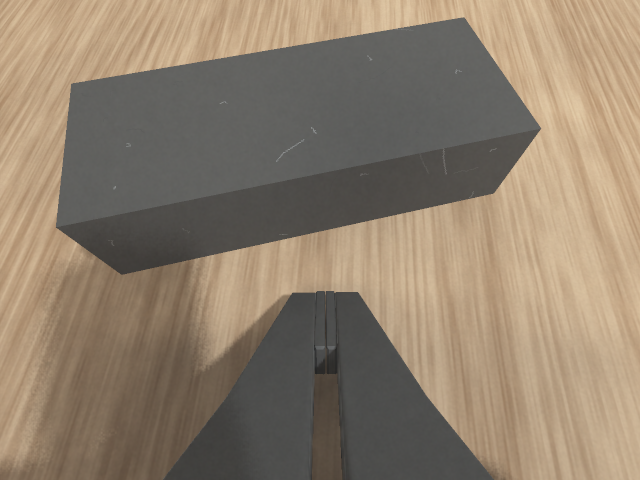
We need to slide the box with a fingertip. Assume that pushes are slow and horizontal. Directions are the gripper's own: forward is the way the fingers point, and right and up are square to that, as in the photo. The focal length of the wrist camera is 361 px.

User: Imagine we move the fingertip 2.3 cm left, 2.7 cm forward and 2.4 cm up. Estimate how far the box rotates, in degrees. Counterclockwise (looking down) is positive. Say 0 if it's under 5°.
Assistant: -17
